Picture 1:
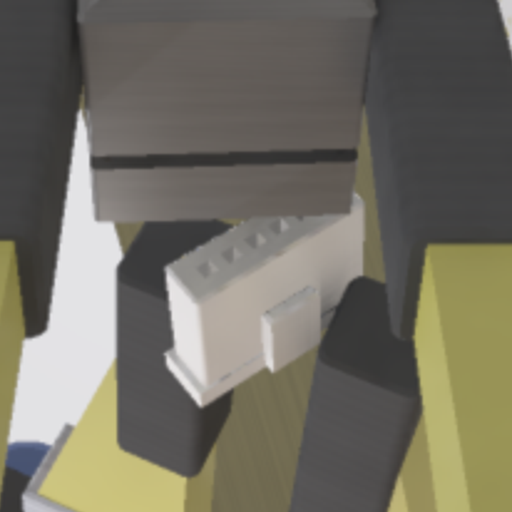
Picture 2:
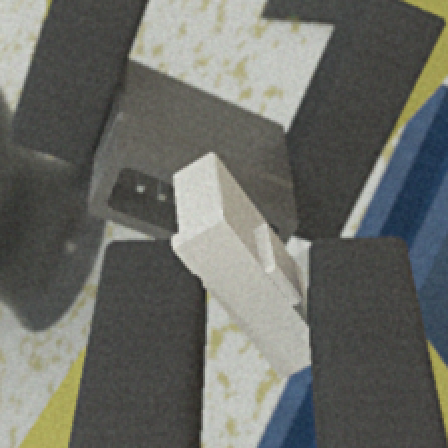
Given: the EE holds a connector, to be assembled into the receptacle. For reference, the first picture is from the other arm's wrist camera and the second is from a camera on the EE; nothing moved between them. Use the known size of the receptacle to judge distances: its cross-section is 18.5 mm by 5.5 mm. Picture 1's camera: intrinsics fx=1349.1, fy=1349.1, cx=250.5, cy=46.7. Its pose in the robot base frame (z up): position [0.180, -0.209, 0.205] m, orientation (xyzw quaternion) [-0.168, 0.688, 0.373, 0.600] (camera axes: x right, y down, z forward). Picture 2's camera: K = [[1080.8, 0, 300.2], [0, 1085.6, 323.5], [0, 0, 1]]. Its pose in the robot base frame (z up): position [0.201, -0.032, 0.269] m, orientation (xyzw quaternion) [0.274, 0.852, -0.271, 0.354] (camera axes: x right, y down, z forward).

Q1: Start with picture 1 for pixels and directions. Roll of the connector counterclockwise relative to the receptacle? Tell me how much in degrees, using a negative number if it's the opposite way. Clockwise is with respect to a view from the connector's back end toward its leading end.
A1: -32

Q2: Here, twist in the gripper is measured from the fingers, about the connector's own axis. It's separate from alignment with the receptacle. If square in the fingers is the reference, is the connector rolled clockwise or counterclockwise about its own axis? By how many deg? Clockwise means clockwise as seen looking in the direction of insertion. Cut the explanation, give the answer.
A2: Counterclockwise, 31°

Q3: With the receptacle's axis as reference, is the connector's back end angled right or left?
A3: Right

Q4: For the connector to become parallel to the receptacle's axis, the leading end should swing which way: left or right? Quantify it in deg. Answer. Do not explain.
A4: Right, 4°

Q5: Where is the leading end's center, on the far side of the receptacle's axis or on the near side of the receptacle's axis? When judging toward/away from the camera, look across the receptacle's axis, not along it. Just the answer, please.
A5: Near side

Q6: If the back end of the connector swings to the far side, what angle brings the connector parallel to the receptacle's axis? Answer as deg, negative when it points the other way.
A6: 1
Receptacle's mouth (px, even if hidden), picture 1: (221, 179)
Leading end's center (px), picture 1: (266, 233)
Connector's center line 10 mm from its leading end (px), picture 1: (270, 304)
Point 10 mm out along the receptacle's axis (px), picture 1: (219, 252)
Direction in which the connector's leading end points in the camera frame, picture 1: [-0.04, -0.74, -0.67]
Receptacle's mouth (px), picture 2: (194, 217)
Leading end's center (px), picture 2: (239, 224)
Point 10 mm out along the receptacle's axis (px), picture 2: (194, 270)
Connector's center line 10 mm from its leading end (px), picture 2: (250, 279)
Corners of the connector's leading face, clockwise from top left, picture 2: (171, 174), (213, 149), (302, 269), (263, 291)
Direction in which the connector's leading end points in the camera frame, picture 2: [-0.15, -0.61, 0.78]
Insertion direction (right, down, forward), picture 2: [-0.08, -0.61, 0.79]
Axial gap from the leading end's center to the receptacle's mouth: 3.4 mm
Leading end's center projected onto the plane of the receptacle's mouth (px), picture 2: (238, 206)
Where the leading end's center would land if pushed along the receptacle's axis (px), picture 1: (268, 207)

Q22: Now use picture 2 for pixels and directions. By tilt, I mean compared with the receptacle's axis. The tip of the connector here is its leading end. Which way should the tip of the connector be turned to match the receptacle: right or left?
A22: Right

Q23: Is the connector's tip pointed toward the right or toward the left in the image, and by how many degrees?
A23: Toward the left, 4°

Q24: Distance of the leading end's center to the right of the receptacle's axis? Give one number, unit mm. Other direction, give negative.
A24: 4.8
